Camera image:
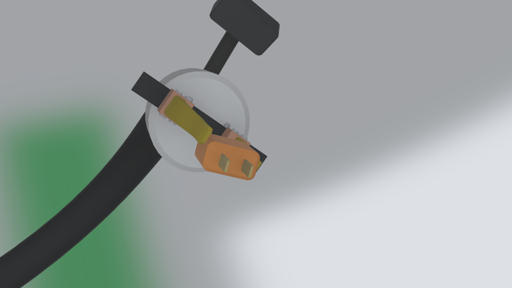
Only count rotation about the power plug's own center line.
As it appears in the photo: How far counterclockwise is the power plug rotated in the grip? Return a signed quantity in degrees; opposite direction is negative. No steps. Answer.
20

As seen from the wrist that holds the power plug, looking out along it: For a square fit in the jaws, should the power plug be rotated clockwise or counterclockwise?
Counterclockwise
